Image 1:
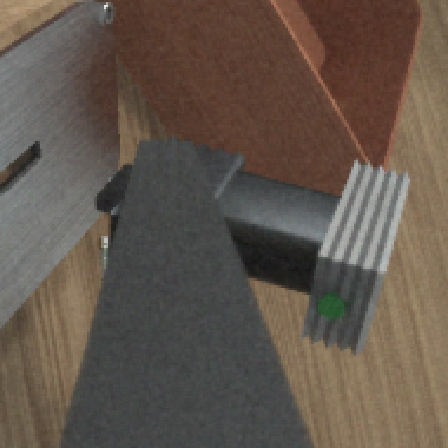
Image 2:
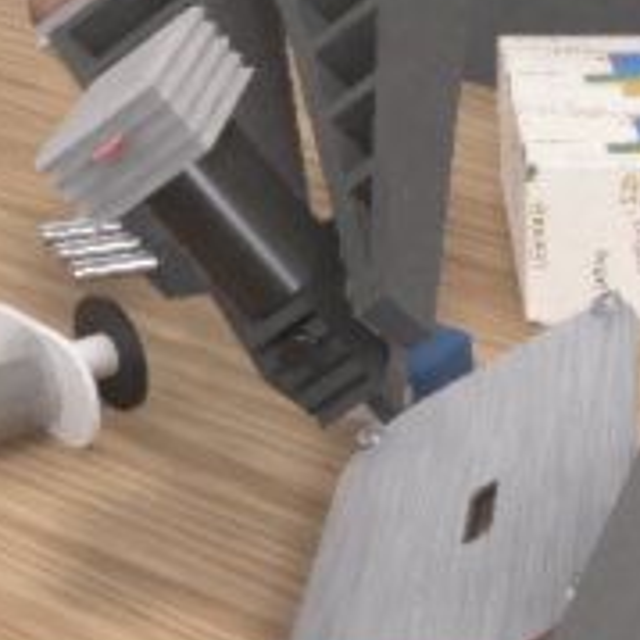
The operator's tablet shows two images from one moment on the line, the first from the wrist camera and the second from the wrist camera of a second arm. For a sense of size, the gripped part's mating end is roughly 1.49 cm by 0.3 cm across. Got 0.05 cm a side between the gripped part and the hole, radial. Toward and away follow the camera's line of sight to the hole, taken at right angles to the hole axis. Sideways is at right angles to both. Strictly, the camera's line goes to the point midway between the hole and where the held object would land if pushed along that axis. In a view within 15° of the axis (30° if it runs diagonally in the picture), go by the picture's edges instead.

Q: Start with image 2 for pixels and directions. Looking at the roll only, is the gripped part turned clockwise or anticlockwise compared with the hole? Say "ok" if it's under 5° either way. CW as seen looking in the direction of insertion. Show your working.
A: Across its leading end, its midline runs from (389, 403) to (405, 392)
Matched to the hole, that would run from (389, 403) to (405, 392)
So it's rolled about 0°
=> ok
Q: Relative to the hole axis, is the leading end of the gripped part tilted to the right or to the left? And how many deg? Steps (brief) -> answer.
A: Leading end at (397, 397)
50 mm back along its center line: (154, 121)
If it were straight, that would be at (177, 104)
The difference has a component of 28.3 px to the left
At about 7.58 px/mm, that's 28.3 / 7.58 = 3.7 mm
Its back end leans asin(3.7 / 50) = 4° that way, so its leading end points to the right
=> 4° right
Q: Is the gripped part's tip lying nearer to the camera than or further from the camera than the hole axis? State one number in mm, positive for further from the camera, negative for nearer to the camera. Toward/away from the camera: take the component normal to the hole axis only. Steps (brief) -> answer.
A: Image 2: leading end at (397, 397), hole at (480, 511)
Image 1: leading end at (110, 185), hole at (20, 167)
Let g be the gap along the axis, d the offset away from image 2's camera, and s the offset to the right in image 2
s ≈ 0.2 mm
In image 2 it looks 20.1 mm out along the axis: 0.94 g + 0.35 d = 20.1
In image 1 it looks -0.4 mm across the axis (down is positive): 0.82 d - 0.57 s = -0.4
Solving: g = 21.5 mm, d = -0.3 mm
=> -0.3
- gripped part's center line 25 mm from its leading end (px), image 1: (227, 217)
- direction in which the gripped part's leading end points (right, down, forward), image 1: [-0.92, -0.25, 0.32]
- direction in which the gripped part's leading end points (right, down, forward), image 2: [0.56, 0.69, 0.45]
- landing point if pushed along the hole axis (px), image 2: (482, 511)
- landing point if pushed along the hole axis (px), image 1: (20, 165)
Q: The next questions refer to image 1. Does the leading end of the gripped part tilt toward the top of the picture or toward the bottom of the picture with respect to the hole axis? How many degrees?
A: 3° up
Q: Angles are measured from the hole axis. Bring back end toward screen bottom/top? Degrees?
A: Toward screen top, 3°
